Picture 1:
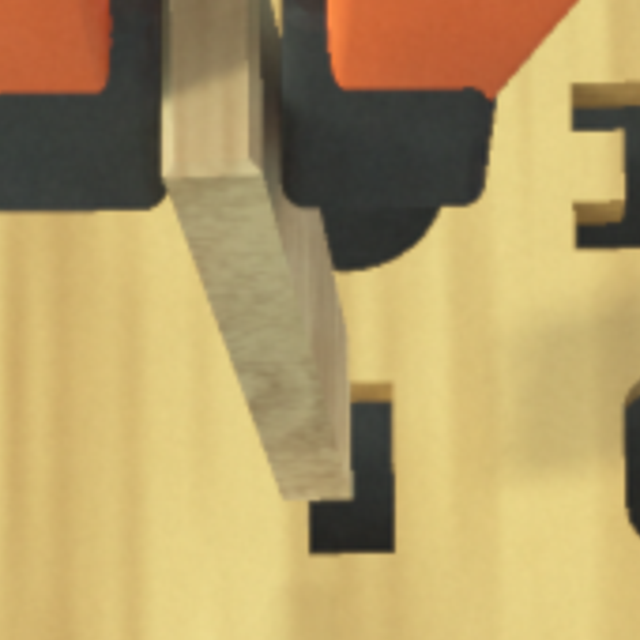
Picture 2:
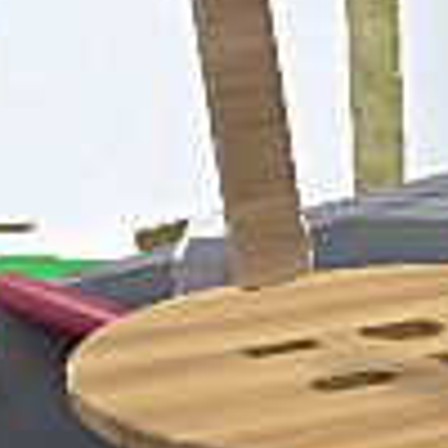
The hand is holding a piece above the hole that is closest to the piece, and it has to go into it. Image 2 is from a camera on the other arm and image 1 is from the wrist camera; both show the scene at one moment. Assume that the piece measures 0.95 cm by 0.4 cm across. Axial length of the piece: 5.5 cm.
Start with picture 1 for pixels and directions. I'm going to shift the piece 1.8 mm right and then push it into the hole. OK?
Not yet. Swing the piece's rear end 3° right and 5° farther from the camera, pivoting on its tip. Then make that move, and slide it straight in.
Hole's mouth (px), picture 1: [350, 467]
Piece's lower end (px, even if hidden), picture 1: [316, 421]
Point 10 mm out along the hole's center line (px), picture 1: [347, 410]
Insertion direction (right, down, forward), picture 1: [0.05, 0.15, 0.99]
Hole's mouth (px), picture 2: [282, 348]
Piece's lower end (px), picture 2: [273, 284]
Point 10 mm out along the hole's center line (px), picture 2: [278, 274]
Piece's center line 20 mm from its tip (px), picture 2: [251, 135]
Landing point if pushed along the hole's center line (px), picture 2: [276, 345]
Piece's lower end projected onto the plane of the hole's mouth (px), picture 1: [320, 469]
